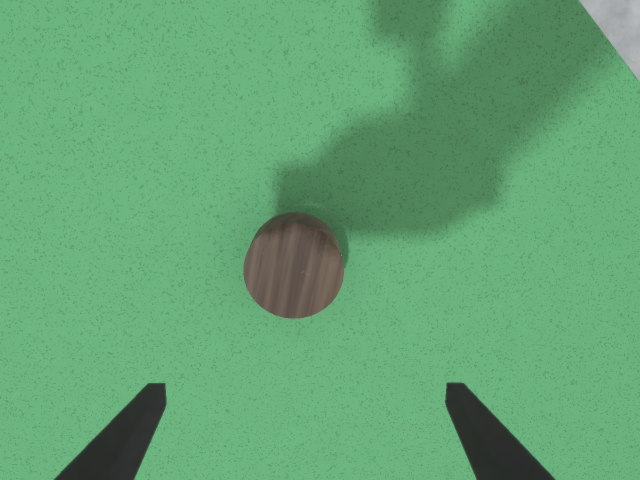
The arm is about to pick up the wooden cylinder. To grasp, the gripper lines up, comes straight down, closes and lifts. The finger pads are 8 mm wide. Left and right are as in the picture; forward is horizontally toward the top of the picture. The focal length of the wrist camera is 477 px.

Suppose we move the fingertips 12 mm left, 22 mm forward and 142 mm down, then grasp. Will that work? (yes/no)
no
